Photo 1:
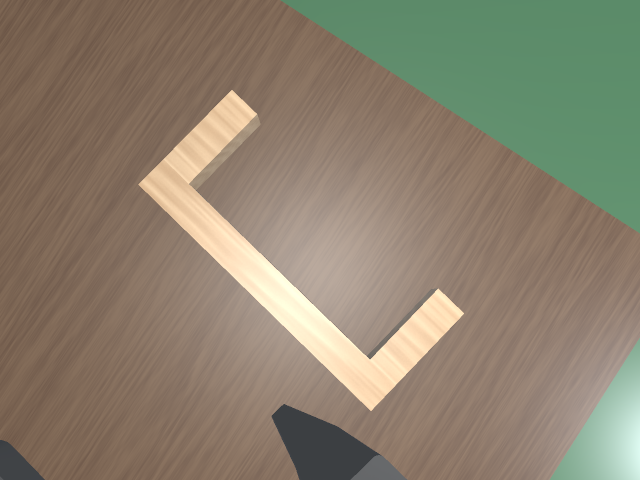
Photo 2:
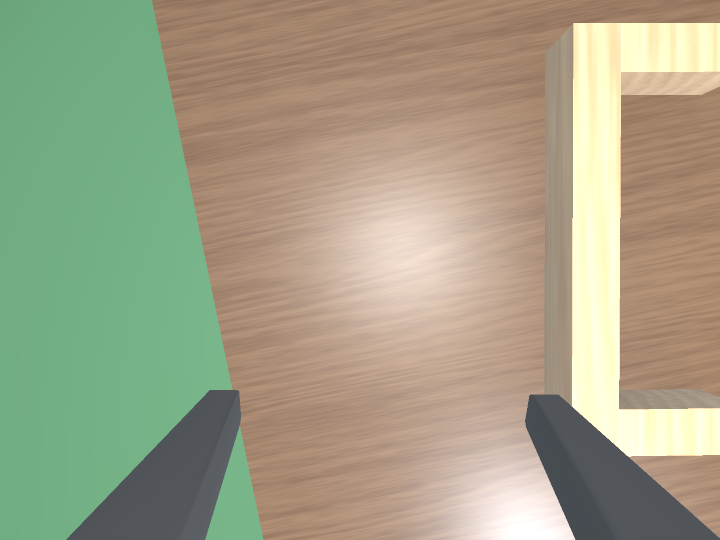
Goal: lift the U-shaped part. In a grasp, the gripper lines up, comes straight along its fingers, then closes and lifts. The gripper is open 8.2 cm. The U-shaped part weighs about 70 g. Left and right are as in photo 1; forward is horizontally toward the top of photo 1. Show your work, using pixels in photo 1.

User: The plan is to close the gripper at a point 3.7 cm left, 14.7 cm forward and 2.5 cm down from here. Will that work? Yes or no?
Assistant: Open fingertips: (77, 222) and (204, 100)
Their height above the table: 4.1 cm
Way in: clear.
Between the pads: nothing. They close 3.4 cm to the side of it.
Answer: No
